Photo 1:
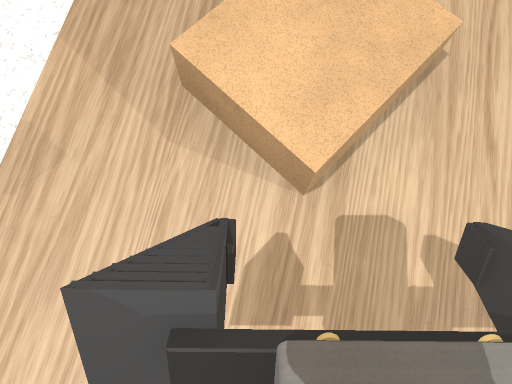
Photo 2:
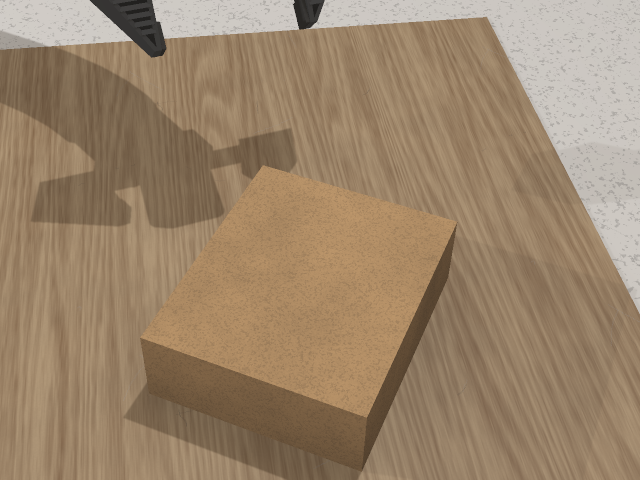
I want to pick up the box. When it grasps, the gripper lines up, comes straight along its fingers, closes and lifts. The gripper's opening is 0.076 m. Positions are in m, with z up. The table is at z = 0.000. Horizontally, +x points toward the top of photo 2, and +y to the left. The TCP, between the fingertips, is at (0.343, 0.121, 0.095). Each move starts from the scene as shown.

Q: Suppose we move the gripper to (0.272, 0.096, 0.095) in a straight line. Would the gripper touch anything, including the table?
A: No

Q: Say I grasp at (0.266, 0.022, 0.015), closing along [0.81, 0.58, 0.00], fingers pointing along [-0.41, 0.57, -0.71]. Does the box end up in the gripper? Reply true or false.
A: false
